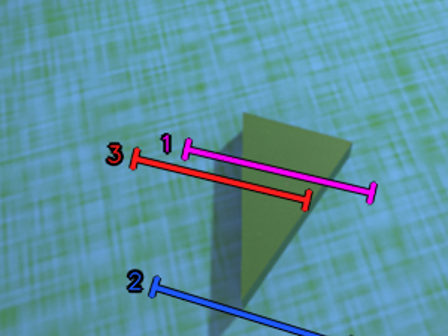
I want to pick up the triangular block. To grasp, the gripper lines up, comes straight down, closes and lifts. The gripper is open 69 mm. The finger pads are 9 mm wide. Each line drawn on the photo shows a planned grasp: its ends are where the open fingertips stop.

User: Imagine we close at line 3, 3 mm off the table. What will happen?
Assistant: A finger hits the triangular block on the way in.
